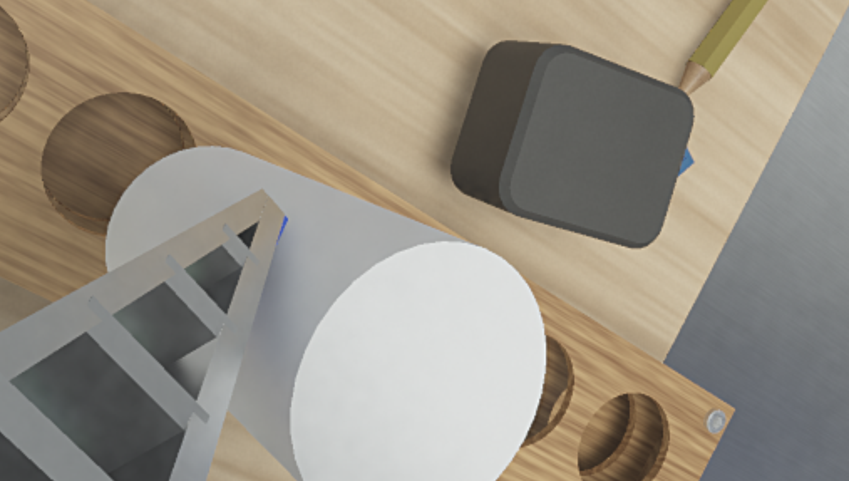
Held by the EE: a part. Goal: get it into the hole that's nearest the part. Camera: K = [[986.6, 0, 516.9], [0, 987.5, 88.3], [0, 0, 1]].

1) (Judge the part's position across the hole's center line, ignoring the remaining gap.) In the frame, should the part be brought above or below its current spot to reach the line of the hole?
Above
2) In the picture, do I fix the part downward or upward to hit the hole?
Fix it upward in the picture.
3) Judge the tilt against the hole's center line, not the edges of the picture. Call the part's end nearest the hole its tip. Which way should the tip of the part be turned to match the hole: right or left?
Right
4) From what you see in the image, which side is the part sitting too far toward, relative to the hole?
The right
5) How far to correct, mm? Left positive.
4.0 mm
